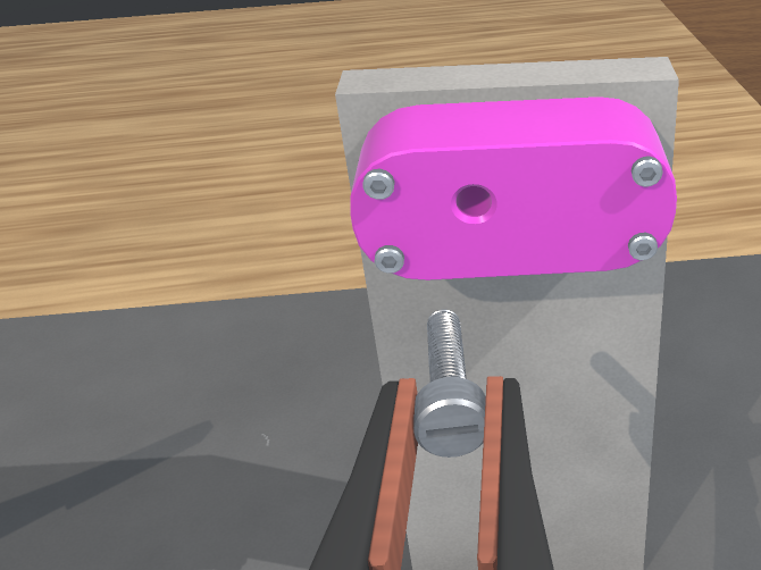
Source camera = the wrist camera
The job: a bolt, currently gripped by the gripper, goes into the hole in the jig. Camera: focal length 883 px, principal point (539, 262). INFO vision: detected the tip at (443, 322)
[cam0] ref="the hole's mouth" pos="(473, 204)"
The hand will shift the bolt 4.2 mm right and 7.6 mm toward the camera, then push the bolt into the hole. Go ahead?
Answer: No. Tilt the bolt's tail end 4° left and 5° away from the camera, pivoting on its tip. Then make that move, and push it straight in.
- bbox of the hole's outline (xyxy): [456, 188, 491, 219]
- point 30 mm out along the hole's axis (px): (473, 316)
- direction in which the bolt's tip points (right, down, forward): [-0.14, -0.50, 0.86]
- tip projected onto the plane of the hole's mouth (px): (447, 242)
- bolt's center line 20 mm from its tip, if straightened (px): (438, 417)
